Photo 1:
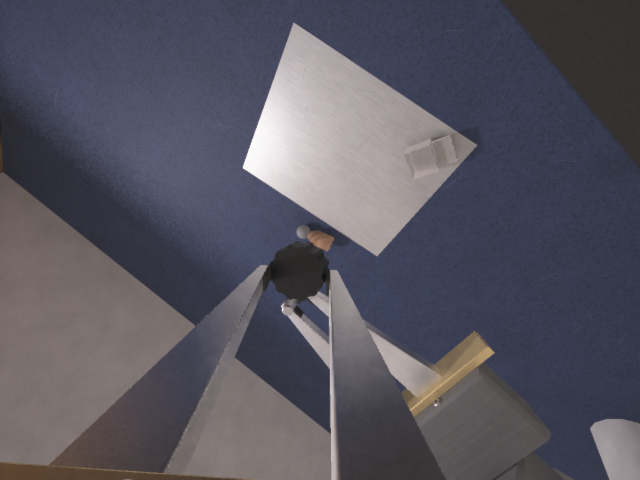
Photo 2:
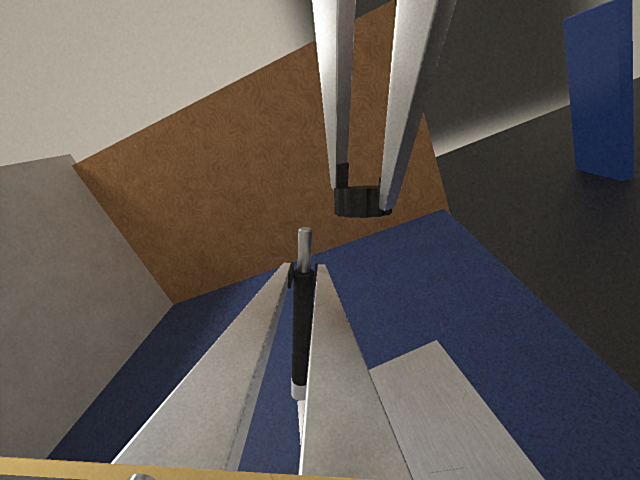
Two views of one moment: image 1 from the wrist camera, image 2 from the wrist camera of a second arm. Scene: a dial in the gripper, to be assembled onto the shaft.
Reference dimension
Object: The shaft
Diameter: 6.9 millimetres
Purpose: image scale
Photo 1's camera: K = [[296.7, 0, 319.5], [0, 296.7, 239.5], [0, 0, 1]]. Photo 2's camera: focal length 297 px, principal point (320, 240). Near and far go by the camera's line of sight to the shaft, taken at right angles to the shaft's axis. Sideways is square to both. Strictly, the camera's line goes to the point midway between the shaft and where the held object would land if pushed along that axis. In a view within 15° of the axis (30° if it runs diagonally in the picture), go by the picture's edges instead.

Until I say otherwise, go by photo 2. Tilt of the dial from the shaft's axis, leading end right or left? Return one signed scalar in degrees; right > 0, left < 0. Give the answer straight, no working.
5
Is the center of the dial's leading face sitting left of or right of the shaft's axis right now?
right
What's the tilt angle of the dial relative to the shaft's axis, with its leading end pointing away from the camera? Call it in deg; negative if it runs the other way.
-6
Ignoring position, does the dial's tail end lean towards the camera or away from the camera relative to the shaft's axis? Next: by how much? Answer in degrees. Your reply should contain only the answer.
6° away
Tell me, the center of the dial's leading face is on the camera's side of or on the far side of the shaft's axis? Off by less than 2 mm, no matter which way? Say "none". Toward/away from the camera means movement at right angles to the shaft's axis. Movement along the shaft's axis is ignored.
far side
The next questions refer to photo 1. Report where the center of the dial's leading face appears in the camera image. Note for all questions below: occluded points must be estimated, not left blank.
(303, 266)
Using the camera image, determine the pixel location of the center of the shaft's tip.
(287, 310)
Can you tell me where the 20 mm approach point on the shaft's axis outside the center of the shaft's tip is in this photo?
(279, 326)
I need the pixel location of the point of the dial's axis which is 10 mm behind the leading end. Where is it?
(298, 271)
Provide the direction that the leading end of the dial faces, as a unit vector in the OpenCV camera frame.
[0.24, -0.17, 0.96]
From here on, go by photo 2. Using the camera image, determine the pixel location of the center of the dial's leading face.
(362, 213)
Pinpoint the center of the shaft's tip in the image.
(305, 228)
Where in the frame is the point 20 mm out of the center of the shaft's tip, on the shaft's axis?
(306, 188)
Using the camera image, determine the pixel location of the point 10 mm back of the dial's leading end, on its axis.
(362, 194)
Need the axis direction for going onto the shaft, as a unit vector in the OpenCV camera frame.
[-0.04, 0.94, 0.32]
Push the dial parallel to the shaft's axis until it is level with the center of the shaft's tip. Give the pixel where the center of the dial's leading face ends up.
(361, 225)
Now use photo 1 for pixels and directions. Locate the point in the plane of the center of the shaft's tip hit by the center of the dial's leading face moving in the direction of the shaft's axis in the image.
(305, 263)
